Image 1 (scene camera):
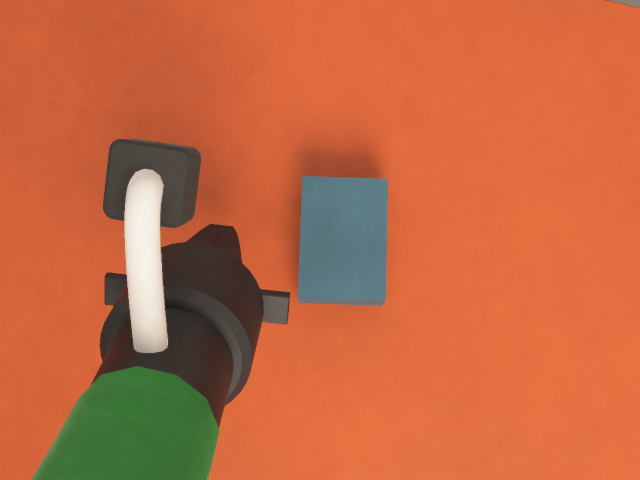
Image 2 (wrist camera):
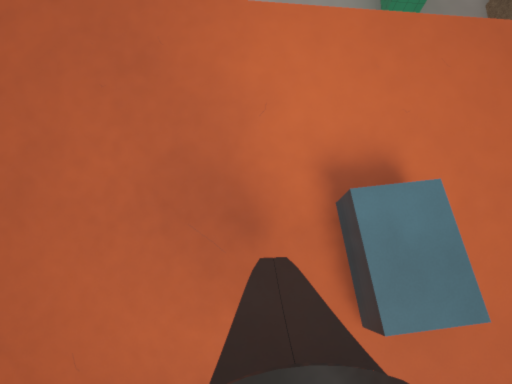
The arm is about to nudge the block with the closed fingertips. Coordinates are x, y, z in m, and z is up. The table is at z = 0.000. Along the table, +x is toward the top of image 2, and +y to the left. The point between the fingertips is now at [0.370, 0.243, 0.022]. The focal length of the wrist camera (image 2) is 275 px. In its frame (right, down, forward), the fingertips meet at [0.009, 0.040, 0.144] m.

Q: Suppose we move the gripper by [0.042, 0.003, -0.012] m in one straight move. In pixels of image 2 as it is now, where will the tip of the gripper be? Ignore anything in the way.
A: [265, 198]

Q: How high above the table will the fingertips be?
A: 0.010 m

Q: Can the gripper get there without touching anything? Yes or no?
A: Yes
